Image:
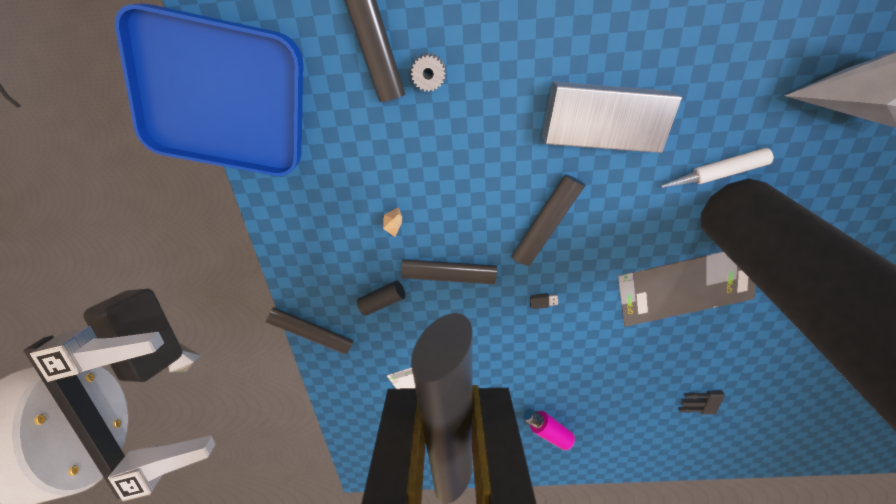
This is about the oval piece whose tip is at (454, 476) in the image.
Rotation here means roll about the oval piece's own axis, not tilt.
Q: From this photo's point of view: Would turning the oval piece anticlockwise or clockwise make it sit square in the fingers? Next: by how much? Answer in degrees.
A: Anticlockwise, 29°
